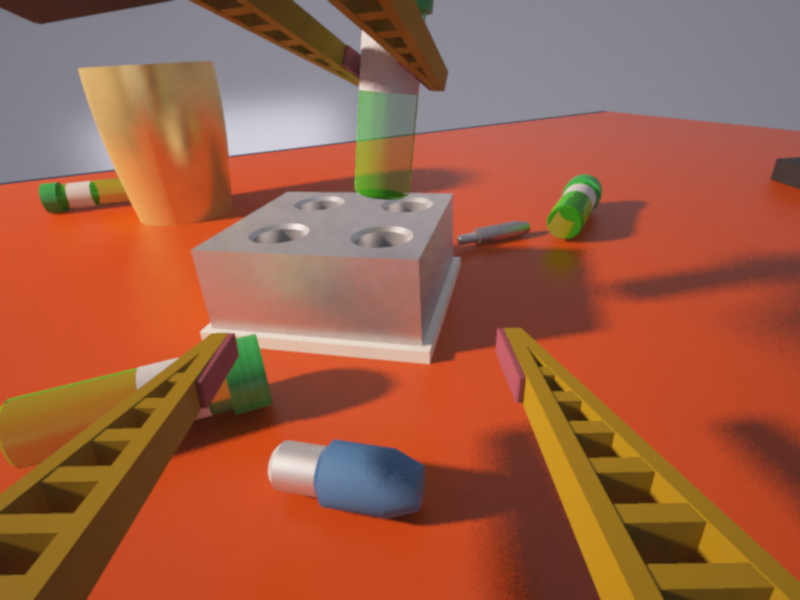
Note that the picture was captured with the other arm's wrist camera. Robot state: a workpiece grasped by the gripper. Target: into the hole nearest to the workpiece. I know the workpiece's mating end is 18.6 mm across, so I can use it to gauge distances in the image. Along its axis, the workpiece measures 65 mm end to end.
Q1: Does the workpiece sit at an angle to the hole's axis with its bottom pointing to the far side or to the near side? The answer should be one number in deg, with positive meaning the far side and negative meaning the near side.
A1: -2
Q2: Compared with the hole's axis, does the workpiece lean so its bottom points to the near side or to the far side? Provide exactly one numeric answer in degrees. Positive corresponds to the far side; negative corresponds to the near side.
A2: -2
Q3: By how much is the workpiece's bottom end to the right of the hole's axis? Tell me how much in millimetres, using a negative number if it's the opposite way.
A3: 1
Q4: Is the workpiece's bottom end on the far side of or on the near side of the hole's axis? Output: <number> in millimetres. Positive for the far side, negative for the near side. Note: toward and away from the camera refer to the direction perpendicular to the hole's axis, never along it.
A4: -1
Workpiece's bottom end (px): [382, 194]
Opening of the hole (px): [381, 236]
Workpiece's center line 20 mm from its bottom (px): [386, 132]
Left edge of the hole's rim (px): [354, 238]
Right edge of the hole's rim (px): [408, 234]
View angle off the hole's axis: 70 degrees
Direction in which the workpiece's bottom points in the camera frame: [-0.09, 0.91, 0.41]
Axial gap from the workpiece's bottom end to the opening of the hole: 15 mm
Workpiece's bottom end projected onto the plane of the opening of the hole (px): [385, 236]
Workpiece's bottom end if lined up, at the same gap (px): [378, 193]
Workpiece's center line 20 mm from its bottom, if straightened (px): [377, 132]
